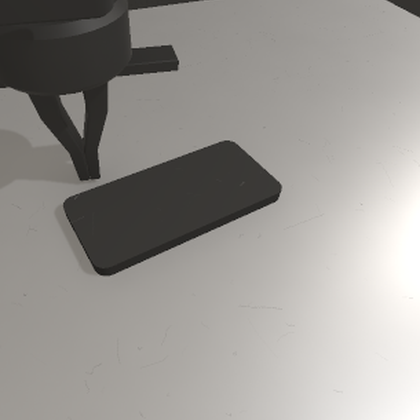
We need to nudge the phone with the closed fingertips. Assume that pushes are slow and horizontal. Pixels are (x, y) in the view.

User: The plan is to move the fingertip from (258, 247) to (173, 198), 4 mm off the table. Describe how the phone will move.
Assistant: It slides along with almost no turn.
